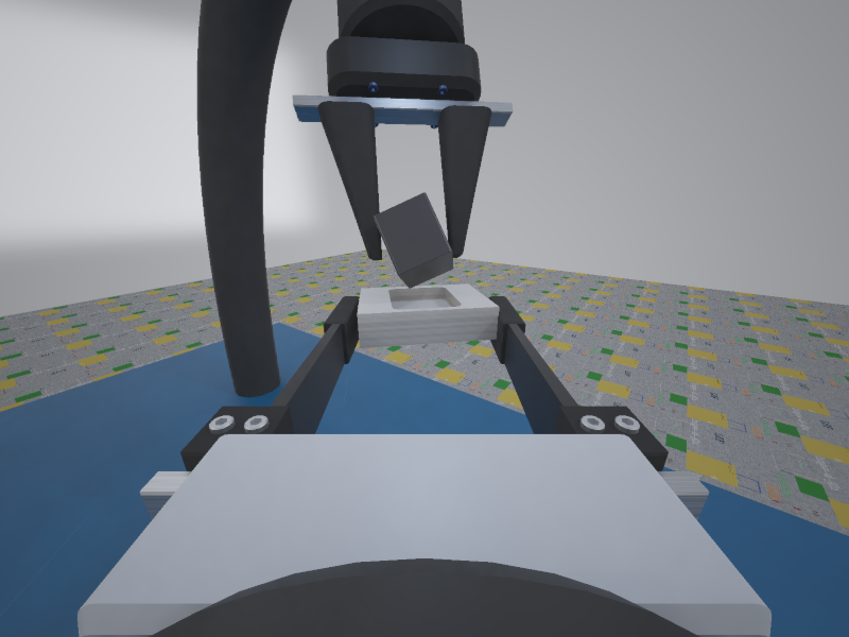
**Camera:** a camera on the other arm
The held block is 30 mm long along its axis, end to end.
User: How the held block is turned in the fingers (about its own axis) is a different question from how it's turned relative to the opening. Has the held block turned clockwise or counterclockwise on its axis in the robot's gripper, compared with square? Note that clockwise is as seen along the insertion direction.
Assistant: clockwise

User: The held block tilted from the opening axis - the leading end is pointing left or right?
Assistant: right

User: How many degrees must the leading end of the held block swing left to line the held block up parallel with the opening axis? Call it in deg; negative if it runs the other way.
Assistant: +23

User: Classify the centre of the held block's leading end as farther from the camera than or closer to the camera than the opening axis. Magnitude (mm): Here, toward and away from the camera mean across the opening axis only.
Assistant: Hard to tell from this view: somewhere between 4 mm closer and 6 mm farther. I'd look again from closer, or from another side.

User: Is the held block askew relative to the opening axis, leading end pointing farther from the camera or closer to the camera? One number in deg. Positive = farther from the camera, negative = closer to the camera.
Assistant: -24

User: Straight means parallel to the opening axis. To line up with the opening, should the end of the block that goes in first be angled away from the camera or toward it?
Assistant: away

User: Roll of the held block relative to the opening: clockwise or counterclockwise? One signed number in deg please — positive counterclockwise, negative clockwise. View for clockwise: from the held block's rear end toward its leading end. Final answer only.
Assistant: -9

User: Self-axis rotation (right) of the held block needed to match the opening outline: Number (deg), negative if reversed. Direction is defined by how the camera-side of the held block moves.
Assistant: +9

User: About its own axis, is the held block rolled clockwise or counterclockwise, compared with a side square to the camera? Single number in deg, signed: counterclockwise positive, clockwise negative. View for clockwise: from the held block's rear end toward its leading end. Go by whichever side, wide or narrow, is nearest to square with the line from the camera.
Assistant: 0
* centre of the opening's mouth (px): x=422, y=296
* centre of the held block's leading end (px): x=428, y=271
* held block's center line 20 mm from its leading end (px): x=412, y=236
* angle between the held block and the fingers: 19 deg
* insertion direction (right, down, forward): [0.01, 0.95, 0.30]
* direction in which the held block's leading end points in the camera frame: [0.40, 0.91, -0.11]
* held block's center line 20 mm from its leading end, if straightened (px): x=428, y=230
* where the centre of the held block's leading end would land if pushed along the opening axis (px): x=428, y=297
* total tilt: 33 deg
